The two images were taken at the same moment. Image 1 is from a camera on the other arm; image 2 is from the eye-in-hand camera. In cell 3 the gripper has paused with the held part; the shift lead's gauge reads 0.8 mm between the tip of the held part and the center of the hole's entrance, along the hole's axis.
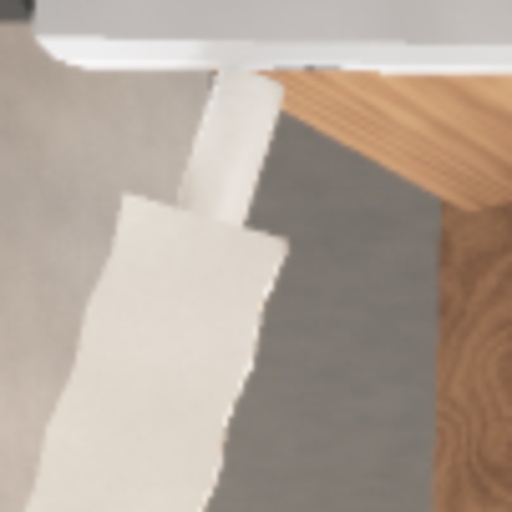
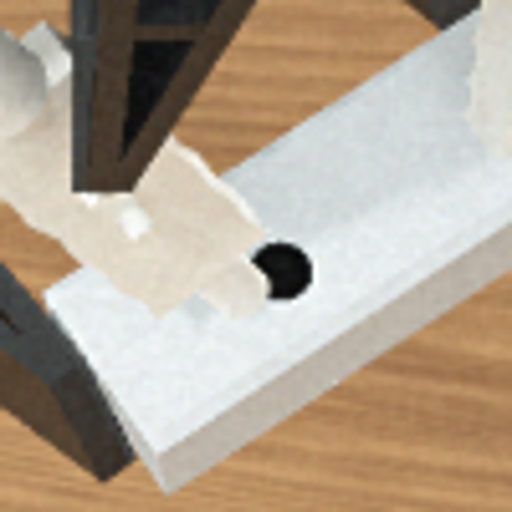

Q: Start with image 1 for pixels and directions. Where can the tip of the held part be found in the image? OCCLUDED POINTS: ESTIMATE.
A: (252,78)
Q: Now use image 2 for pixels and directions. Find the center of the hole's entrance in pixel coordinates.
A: (280,272)
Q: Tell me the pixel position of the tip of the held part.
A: (242,292)
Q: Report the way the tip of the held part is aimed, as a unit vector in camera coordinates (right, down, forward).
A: [0.44, 0.34, 0.83]
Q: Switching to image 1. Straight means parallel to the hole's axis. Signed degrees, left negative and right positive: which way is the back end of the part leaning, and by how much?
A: -16°
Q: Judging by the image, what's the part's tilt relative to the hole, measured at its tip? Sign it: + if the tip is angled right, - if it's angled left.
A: 16°
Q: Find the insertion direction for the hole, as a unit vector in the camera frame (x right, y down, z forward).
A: [0.02, -1.00, 0.10]
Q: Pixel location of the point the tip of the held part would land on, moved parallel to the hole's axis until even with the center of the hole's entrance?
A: (252,66)
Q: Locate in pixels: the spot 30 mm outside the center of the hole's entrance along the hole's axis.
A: (299,491)
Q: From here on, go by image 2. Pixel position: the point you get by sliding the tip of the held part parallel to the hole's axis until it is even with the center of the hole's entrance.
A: (242,295)
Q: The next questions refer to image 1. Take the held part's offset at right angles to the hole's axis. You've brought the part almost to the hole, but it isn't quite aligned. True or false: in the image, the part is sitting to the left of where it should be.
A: True
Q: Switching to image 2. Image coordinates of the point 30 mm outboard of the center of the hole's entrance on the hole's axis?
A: (272,143)
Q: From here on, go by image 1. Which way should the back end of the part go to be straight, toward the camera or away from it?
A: Away from the camera, by 10°.
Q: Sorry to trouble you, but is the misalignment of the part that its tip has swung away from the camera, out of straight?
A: Yes
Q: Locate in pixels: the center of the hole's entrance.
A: (308,67)
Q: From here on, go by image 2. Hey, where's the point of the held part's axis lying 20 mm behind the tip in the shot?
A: (154,219)
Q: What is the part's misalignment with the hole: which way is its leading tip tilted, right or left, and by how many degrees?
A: Right, 18 degrees
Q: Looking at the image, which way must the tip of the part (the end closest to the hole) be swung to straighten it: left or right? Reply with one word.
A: left
